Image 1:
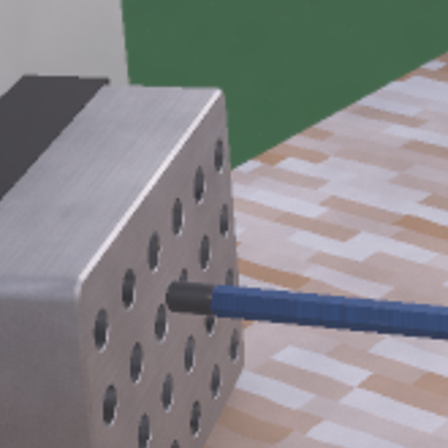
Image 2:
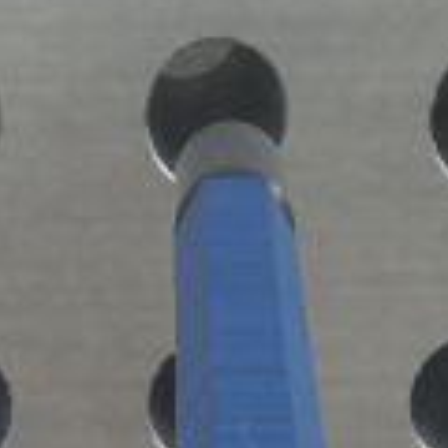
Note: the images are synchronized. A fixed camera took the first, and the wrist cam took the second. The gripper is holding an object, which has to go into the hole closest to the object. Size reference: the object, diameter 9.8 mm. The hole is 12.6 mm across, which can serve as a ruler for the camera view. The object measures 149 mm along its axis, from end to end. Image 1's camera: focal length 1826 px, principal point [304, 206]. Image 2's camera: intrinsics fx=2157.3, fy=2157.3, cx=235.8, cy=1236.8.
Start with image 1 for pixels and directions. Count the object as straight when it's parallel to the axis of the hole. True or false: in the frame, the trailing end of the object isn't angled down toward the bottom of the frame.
False
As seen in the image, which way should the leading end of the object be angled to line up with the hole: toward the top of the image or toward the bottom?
bottom
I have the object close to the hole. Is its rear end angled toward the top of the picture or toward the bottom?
Bottom
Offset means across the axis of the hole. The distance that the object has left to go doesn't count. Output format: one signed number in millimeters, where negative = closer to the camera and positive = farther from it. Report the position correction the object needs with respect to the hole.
-1
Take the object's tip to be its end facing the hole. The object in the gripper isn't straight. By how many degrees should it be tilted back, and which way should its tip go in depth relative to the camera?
4°, tip toward the camera
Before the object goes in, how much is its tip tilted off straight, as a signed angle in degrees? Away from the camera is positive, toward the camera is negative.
+4°
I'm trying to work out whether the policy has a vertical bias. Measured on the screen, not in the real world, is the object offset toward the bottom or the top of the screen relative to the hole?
Bottom
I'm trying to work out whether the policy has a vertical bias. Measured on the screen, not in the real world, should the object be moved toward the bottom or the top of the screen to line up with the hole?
Top
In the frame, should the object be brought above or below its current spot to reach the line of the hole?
Above
